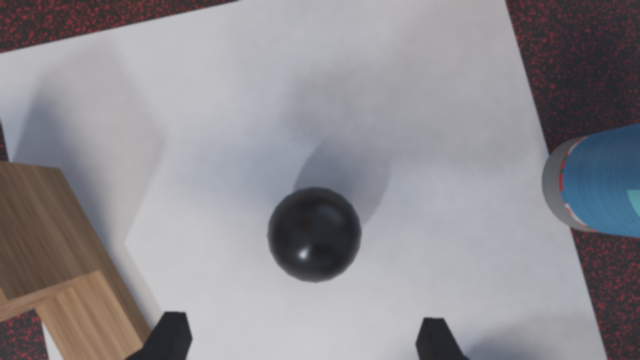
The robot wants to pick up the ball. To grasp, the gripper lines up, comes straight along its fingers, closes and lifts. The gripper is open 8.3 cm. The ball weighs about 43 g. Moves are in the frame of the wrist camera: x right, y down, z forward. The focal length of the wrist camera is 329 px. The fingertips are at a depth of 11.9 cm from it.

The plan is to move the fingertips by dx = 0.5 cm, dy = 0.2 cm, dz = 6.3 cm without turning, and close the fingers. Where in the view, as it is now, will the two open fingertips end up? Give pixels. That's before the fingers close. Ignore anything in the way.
[244, 278] and [394, 282]

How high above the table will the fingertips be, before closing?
2.3 cm

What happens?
A finger catches its edge, and pushes it aside.
